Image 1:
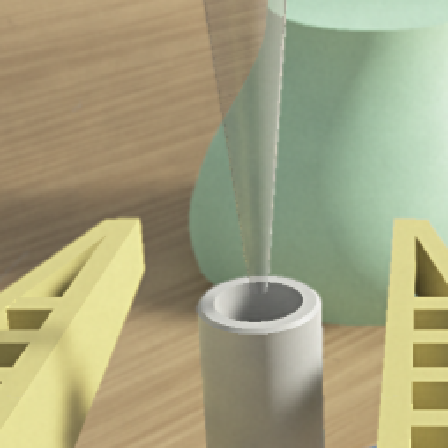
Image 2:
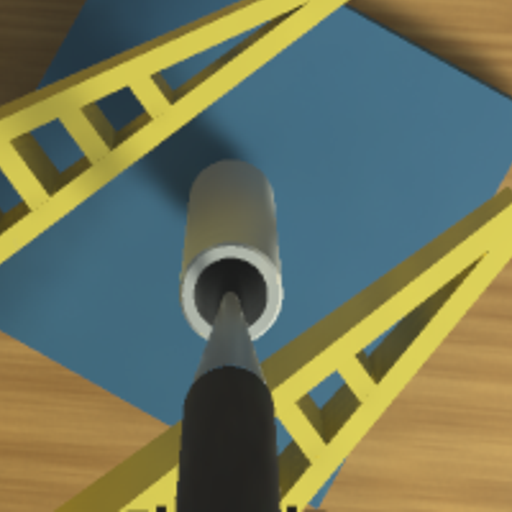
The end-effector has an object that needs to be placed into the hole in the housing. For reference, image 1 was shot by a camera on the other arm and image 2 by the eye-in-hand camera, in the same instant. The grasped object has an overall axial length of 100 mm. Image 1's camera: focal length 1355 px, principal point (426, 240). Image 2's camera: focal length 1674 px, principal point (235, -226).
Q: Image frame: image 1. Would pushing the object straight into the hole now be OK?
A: Yes. It's lined up and straight, so guide it straight in.
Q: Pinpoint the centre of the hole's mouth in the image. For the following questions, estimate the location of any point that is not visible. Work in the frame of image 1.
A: (258, 301)
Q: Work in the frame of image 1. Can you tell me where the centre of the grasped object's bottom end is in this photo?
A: (258, 290)
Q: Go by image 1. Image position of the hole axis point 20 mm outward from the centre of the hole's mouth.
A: (250, 115)
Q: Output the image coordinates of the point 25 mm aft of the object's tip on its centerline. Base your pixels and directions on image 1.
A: (247, 52)
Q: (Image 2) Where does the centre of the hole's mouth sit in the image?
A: (230, 294)
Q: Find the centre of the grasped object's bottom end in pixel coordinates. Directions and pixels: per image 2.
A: (230, 298)
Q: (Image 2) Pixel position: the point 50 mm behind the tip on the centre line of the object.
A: (228, 471)
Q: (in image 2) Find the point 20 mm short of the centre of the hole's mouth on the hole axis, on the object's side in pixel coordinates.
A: (230, 351)
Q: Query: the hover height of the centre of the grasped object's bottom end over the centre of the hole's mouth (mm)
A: 1.3 mm
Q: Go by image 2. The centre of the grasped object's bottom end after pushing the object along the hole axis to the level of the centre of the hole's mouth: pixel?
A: (230, 295)
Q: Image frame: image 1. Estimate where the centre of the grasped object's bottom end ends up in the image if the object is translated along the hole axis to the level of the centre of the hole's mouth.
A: (259, 301)
